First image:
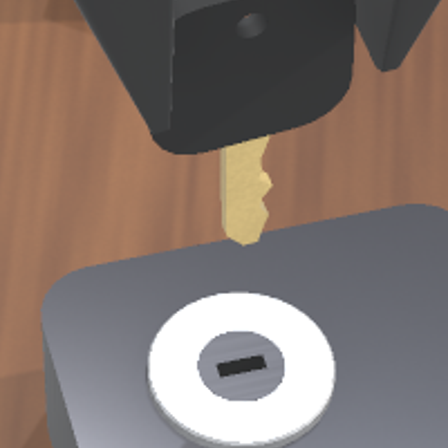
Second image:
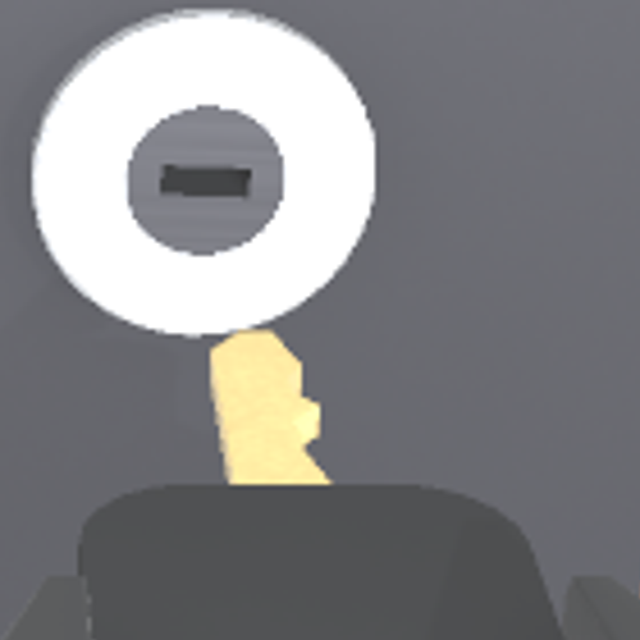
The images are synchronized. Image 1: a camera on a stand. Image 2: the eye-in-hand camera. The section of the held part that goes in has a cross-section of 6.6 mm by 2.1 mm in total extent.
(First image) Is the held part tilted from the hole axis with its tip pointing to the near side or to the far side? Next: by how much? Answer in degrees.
Far side, 2 deg
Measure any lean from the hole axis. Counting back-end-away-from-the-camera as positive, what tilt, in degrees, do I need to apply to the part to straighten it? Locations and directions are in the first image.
2 degrees
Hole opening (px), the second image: [205, 181]
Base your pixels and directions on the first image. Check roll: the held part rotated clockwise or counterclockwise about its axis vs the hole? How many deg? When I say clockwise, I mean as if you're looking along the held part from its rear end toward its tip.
Counterclockwise, 3 deg
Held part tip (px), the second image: [256, 344]
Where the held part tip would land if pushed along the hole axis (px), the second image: [203, 181]
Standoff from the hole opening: 29.1 mm
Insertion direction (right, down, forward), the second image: [-0.04, -0.36, 0.93]
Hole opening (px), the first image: [241, 366]
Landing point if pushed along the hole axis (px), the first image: [240, 366]
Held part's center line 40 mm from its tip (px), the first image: [247, 31]
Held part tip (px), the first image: [248, 237]
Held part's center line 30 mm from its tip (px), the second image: [305, 577]
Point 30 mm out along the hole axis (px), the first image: [249, 232]
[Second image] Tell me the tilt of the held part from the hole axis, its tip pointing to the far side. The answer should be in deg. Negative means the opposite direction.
0
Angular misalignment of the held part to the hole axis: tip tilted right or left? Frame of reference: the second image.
Right
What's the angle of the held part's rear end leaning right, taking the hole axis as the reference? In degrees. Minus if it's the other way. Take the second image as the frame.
-3
